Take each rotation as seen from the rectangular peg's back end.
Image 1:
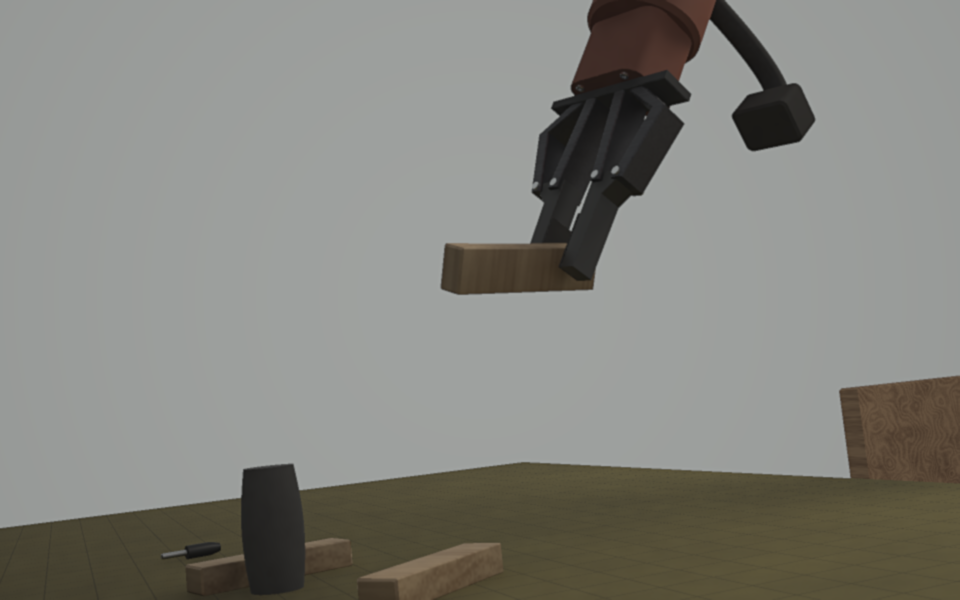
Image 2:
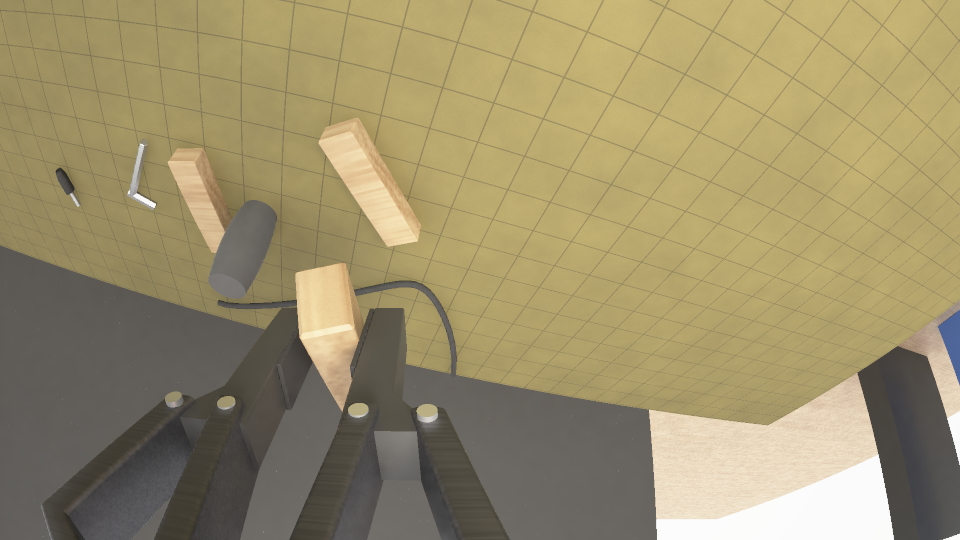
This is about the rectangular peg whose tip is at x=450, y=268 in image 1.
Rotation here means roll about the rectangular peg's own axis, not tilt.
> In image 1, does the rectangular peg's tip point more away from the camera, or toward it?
toward
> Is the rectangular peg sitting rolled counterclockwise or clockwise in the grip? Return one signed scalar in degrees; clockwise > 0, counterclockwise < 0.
-14
